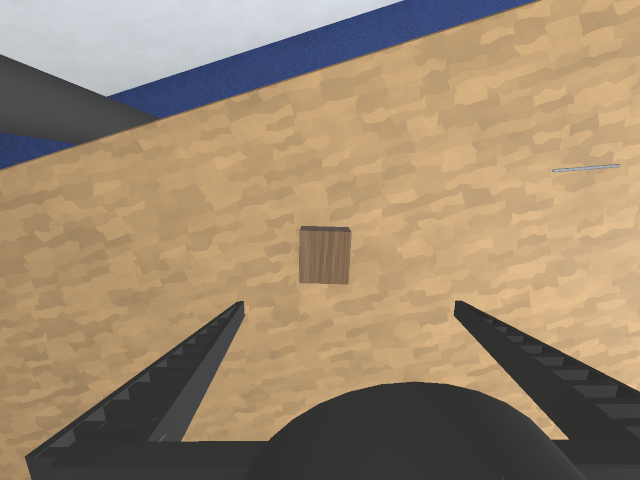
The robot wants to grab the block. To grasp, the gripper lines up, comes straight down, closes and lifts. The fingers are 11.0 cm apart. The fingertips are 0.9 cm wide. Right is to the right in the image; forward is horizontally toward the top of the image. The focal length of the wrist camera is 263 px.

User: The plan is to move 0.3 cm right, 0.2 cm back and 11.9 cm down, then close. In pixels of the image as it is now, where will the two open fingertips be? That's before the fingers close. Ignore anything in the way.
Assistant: (281, 253) and (395, 252)

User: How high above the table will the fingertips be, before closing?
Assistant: 0.7 cm

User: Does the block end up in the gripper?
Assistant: Yes

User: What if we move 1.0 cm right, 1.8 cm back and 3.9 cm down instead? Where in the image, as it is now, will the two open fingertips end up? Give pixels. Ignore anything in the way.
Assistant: (276, 305) and (437, 304)

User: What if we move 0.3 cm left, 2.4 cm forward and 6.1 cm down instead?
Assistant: (261, 238) and (411, 238)
